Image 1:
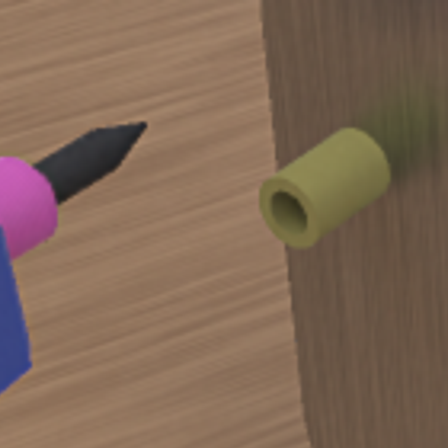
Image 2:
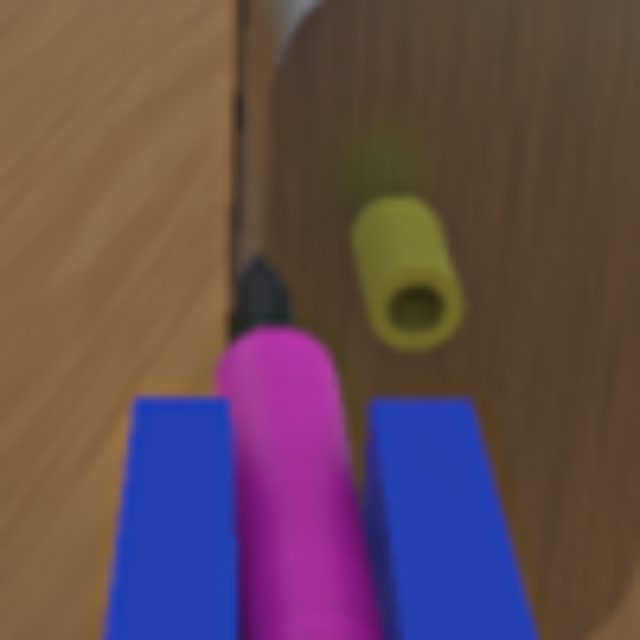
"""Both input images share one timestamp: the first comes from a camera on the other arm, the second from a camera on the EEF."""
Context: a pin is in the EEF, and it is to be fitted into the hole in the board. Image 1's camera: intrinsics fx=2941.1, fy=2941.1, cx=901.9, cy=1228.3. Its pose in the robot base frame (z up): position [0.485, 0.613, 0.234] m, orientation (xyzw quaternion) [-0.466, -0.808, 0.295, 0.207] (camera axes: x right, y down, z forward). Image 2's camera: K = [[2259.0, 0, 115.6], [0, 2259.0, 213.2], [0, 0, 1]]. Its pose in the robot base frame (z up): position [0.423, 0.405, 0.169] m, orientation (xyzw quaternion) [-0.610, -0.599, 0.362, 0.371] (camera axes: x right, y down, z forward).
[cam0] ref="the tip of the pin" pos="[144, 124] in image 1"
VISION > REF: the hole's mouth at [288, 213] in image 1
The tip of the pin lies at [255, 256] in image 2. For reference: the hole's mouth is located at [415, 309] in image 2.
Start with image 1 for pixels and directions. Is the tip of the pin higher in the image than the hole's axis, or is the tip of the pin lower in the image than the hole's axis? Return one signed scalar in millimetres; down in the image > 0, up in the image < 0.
-14.2

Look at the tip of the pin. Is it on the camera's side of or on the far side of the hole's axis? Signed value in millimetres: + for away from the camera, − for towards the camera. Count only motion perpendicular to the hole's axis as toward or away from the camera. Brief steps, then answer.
Image 1: leading end at [144, 124], hole at [288, 213]
Image 2: leading end at [255, 256], hole at [415, 309]
Let g be the gap along the axis, d the offset away from image 1's camera, and s the offset downward in image 1
s ≈ -14.2 mm
In image 1 it looks 6.9 mm out along the axis: 0.74 g + 0.67 d + 0.02 s = 6.9
In image 2 it looks -10.7 mm across the axis (right is positive): -0.92 d + 0.38 s = -10.7
Solving: g = 4.5 mm, d = 5.8 mm
So: +5.8

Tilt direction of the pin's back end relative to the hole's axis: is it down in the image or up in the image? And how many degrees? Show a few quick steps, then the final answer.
Leading end at [144, 124]
10 mm back along its center line: [79, 164]
If it were straight, that would be at [79, 165]
The difference has a component of 1.3 px up in the image
At about 11.18 px/mm, that's 1.3 / 11.18 = 0.1 mm
Its back end leans asin(0.1 / 10) = 1° that way, so its leading end points down in the image
So: Up, 1°
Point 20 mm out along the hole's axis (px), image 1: [164, 299]
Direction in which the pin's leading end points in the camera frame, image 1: [0.48, -0.62, 0.61]
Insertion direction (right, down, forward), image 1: [0.48, -0.63, 0.61]
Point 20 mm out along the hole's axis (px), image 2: [454, 448]
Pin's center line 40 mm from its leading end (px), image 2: [301, 567]
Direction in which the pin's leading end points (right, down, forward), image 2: [-0.01, -0.45, 0.89]
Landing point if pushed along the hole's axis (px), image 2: [251, 228]
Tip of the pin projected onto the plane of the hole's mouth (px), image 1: [173, 106]

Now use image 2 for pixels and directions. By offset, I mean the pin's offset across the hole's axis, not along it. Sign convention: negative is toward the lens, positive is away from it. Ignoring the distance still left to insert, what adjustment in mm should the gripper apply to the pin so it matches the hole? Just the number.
10.3
